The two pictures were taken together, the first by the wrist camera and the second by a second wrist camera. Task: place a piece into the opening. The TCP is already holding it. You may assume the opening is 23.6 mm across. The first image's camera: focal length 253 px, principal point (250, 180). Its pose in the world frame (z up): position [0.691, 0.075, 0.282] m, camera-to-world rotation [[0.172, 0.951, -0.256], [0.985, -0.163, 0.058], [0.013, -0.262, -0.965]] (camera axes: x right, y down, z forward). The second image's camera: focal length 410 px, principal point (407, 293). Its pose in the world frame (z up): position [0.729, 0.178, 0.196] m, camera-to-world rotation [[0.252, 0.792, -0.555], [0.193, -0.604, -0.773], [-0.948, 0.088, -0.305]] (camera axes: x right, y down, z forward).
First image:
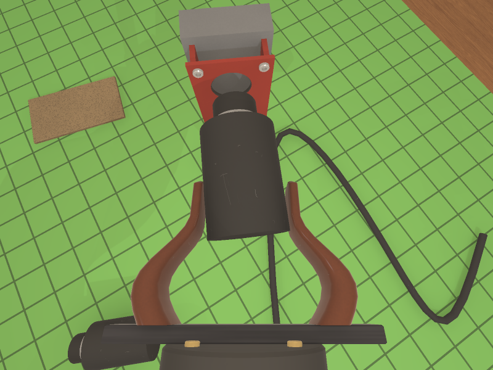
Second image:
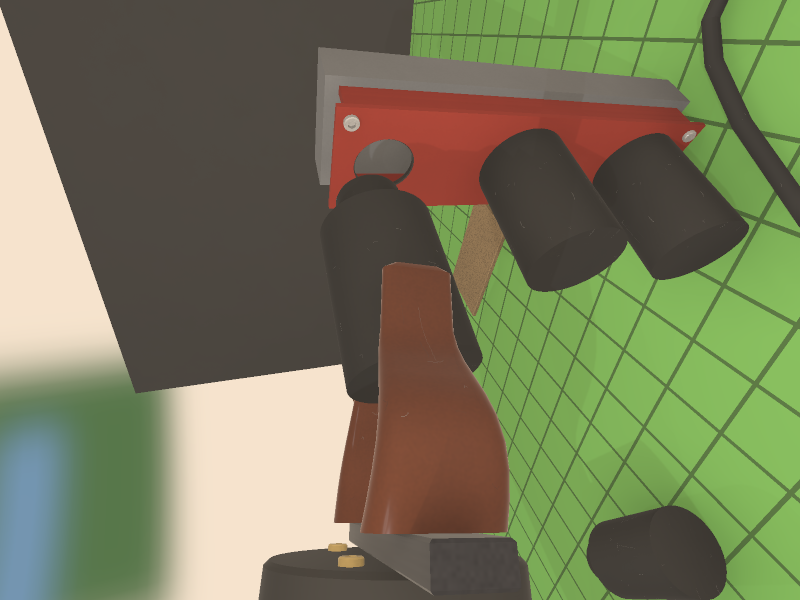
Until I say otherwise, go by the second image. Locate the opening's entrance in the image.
(384, 165)

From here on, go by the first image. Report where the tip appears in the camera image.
(234, 103)

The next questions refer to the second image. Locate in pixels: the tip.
(367, 198)

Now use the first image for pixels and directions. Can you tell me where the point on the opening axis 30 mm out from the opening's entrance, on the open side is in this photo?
(236, 132)

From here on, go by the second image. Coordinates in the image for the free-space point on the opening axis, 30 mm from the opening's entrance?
(402, 221)

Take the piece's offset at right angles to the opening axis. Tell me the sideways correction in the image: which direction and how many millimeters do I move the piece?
Right, 9.6 mm

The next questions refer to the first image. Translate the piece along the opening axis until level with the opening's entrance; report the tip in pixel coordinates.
(230, 74)

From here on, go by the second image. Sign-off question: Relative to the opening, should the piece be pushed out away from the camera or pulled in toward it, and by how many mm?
Out away from the camera, 4.0 mm

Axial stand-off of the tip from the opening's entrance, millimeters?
18.3 mm

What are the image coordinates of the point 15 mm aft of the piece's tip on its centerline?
(375, 229)

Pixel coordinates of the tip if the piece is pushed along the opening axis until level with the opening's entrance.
(358, 164)

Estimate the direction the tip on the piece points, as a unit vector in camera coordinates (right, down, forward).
[-0.24, -0.82, 0.51]

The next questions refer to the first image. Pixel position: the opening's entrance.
(231, 86)
